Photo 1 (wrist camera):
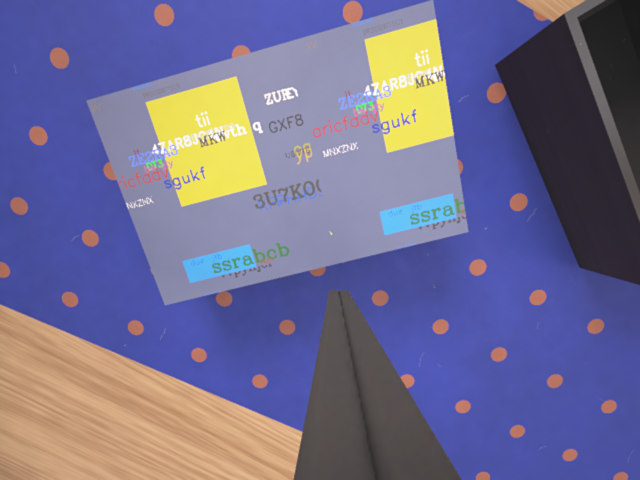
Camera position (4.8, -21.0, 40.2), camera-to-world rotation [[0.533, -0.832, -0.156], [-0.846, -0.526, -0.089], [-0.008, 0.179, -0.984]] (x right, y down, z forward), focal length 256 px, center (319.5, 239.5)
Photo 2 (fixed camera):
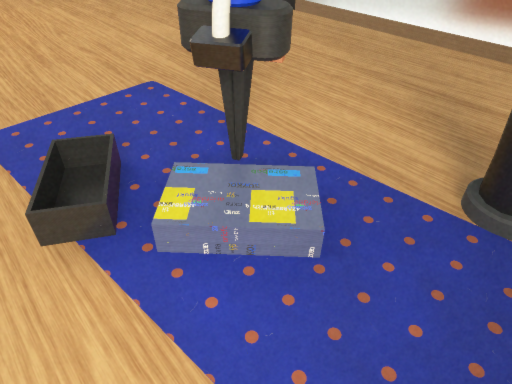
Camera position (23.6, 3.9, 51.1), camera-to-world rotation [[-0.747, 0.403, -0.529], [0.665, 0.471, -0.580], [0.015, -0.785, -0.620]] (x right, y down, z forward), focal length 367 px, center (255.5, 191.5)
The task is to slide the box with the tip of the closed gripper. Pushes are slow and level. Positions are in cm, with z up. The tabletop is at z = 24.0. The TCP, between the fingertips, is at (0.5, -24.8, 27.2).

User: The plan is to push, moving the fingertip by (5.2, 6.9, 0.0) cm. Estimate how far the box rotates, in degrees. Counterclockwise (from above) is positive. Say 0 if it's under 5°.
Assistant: 0

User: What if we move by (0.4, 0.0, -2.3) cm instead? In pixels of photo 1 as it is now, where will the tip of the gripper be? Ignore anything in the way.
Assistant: (339, 280)

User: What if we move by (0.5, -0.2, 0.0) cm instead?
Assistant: (346, 294)

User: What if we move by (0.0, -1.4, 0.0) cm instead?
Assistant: (360, 313)

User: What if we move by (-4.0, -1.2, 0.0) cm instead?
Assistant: (317, 366)

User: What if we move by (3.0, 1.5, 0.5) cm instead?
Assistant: (346, 241)
